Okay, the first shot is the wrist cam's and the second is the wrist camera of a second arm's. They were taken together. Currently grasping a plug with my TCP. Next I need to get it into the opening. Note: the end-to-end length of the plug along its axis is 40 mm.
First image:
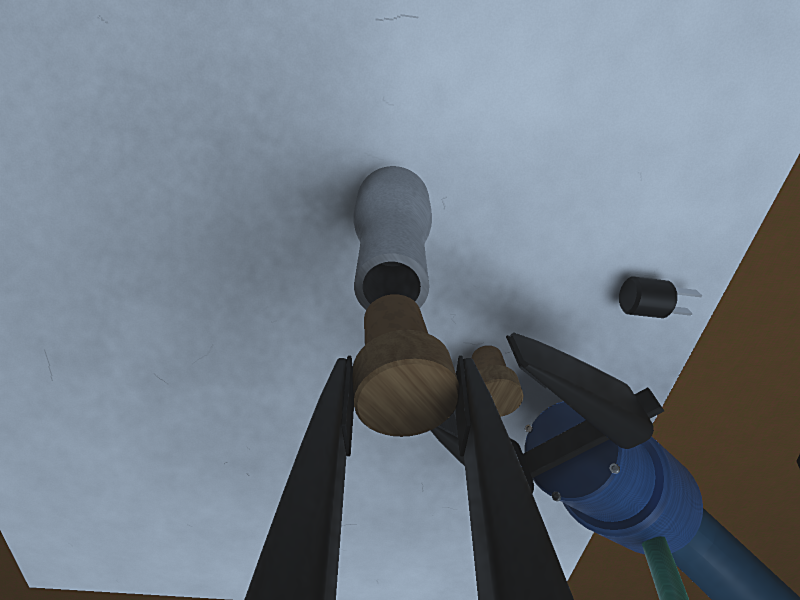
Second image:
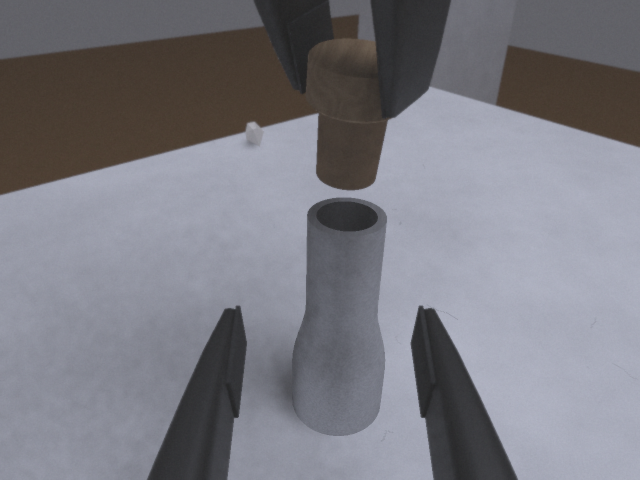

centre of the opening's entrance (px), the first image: (391, 287)
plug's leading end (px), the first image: (392, 318)
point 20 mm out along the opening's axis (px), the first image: (391, 316)
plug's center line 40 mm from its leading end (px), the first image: (408, 402)
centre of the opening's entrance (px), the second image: (347, 215)
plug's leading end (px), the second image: (345, 173)
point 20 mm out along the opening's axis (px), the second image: (350, 163)
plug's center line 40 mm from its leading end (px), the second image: (360, 54)
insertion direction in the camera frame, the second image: [-0.02, 0.85, 0.53]
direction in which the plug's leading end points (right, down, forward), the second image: [-0.08, 0.78, 0.62]
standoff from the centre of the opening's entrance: 0.0173 m
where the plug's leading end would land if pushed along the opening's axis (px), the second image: (343, 218)
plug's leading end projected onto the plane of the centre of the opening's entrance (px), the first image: (393, 293)
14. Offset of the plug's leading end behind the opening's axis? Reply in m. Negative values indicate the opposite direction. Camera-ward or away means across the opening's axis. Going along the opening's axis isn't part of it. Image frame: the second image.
-0.0024
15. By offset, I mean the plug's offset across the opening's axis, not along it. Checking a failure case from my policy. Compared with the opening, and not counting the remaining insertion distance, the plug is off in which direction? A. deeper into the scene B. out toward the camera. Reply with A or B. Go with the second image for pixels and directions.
B
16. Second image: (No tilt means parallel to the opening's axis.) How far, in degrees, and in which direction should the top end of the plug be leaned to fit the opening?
3.4° to the left
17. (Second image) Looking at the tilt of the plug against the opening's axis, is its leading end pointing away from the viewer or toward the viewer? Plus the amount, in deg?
away, 6.1°
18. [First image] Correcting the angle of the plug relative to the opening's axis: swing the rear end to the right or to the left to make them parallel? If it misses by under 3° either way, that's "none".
left
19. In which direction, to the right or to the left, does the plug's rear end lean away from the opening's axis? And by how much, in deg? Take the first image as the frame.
right, 6.5°
